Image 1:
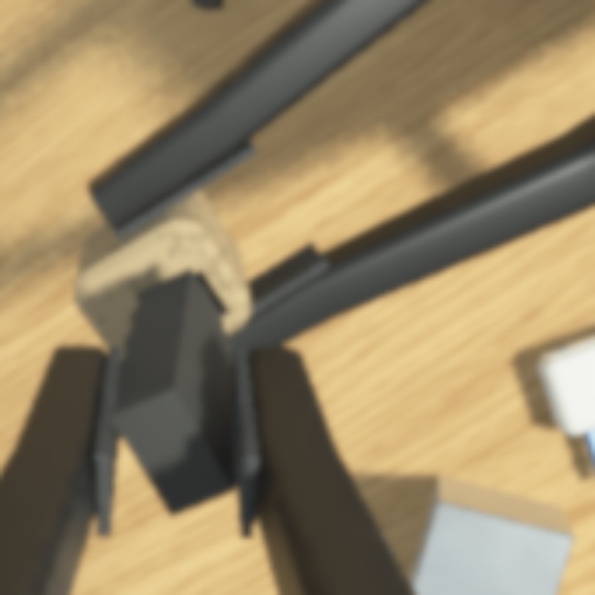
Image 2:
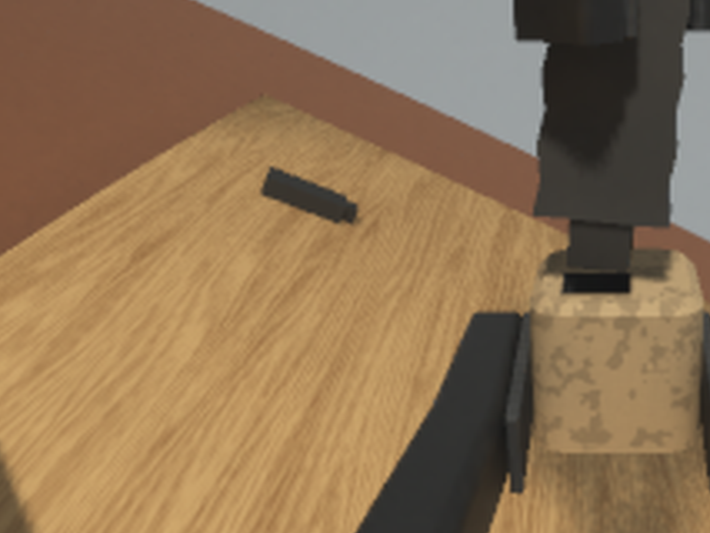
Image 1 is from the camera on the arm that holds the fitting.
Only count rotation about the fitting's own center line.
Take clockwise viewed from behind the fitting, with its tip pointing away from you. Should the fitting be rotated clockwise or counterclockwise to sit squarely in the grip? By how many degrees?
28° clockwise

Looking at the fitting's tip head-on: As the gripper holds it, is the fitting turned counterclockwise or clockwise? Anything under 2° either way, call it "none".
Clockwise
